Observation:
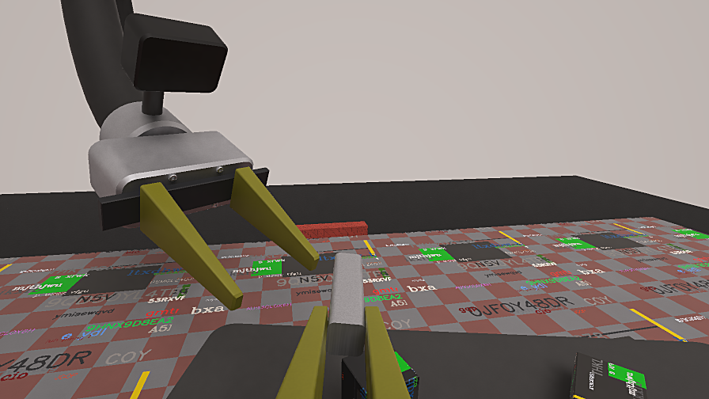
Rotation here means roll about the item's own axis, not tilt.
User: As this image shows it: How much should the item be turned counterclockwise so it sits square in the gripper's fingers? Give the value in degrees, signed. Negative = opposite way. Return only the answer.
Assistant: 5
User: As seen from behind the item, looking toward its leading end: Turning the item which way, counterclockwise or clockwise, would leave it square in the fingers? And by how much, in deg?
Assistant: Counterclockwise, 5°
